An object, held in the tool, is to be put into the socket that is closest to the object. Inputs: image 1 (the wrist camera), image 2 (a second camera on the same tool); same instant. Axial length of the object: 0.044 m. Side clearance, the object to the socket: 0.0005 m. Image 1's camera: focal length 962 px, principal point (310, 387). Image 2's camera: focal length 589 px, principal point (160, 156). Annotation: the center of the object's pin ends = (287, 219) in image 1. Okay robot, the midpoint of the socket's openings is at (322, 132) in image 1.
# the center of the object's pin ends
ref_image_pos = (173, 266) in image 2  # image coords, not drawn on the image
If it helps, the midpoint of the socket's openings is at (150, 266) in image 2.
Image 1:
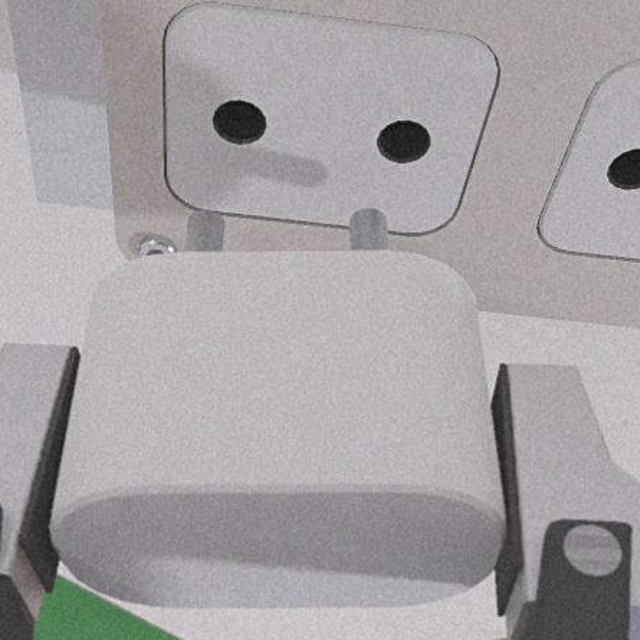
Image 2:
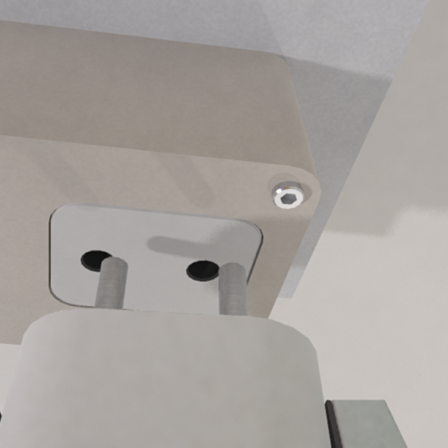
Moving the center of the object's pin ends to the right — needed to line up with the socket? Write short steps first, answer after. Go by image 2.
Tip at (173, 266), socket at (150, 266)
Gap along the axis ≈ 6.1 mm
Pushed straight in, it lands at (173, 237)
Its miss has a component of 21.9 px to the right
Scale that way ≈ 5.73 px/mm
Offset = 21.9 / 5.73 = 3.8 mm
So: No
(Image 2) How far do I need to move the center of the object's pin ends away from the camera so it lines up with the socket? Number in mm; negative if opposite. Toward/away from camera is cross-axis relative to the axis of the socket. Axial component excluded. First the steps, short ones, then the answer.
Image 2: tip at (173, 266), socket at (150, 266)
Image 1: tip at (287, 219), socket at (322, 132)
Let g be the gap along the axis, d the offset away from image 2's camera, and s the offset to the right in image 2
s ≈ 3.8 mm
In image 2 it looks -0.2 mm out along the axis: 0.79 g + 0.62 d - 0.01 s = -0.2
In image 1 it looks 10.1 mm out along the axis: 0.62 g - 0.79 d + 0.03 s = 10.1
Solving: g = 6.0 mm, d = -7.9 mm
So: 7.9
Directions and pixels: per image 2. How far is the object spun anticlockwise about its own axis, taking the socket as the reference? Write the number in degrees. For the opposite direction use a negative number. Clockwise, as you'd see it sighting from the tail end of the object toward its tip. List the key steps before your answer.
Across its tip, its midline runs from (102, 262) to (245, 269)
Matched to the socket, that would run from (102, 257) to (243, 275)
So it's rolled about 7° anticlockwise
So: 7
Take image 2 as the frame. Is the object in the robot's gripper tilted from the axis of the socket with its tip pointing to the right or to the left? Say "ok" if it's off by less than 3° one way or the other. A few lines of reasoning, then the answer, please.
Tip at (173, 266)
20 mm back along its center line: (166, 382)
If it were straight, that would be at (173, 383)
The difference has a component of 6.2 px to the left
At about 7.31 px/mm, that's 6.2 / 7.31 = 0.8 mm
Its tail end leans asin(0.8 / 20) = 2° that way, so its tip points to the right
So: ok
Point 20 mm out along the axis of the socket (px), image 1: (315, 256)
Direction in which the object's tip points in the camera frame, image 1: [0.00, -0.80, 0.60]
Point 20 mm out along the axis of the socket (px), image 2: (146, 370)
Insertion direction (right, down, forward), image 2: [0.02, -0.66, 0.75]
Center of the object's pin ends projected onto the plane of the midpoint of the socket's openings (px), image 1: (290, 184)
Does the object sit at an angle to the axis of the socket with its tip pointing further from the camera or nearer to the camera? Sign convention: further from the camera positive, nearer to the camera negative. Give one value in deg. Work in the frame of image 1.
0
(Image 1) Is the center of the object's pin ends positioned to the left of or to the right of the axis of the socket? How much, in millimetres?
Left, 3.3 mm
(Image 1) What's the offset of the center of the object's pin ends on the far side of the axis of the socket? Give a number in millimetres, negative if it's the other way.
8.2
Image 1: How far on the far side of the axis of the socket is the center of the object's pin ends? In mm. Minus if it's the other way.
8.2
